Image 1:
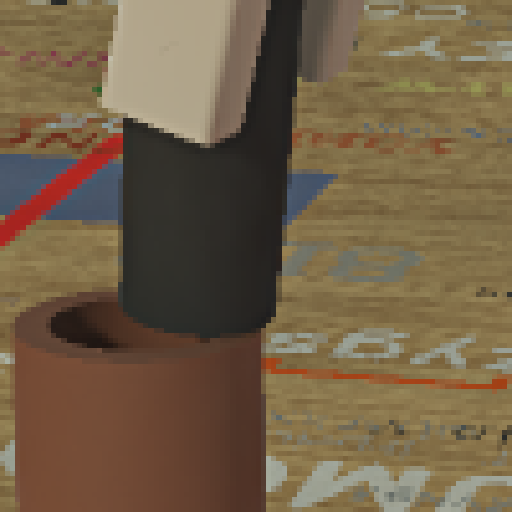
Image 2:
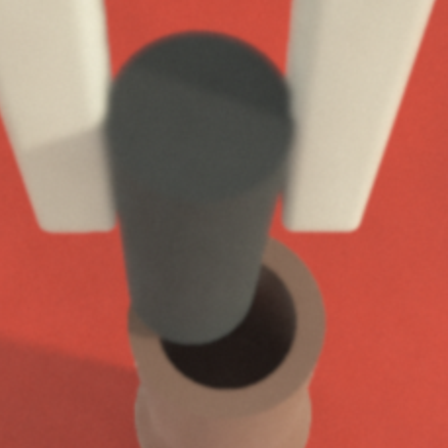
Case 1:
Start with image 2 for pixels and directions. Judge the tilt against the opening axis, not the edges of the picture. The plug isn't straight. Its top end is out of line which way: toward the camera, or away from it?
away
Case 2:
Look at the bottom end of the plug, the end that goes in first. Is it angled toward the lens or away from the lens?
toward
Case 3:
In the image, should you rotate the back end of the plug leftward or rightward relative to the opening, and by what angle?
Leftward, 2°
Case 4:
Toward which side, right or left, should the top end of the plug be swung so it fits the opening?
left
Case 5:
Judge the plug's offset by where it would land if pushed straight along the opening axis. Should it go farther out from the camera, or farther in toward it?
Farther in toward the camera, 3.4 mm.
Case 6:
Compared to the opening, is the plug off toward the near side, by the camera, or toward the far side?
Toward the far side, 3.4 mm.
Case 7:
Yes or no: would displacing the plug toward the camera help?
Yes
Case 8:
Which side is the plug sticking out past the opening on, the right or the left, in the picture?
left
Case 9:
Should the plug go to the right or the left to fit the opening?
It should go to the right.
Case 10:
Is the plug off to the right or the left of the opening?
It's off to the left.
